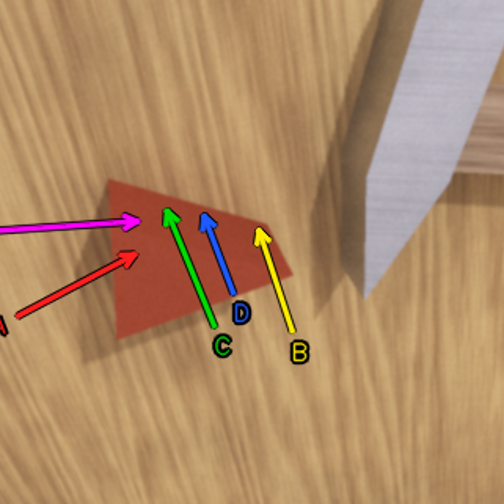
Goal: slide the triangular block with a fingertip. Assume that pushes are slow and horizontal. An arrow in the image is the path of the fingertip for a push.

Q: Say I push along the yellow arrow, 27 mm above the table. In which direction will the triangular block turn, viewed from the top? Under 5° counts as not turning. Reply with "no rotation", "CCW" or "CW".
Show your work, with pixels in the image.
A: The push goes from (292, 331) to (259, 230).
In the image, it goes mostly up.
The center of mass is at (167, 254). Projected to the push's height, it's at (168, 261).
The push's line passes right of the center of mass.
Pushing up, right of the center of mass, turns it counterclockwise.
Answer: CCW
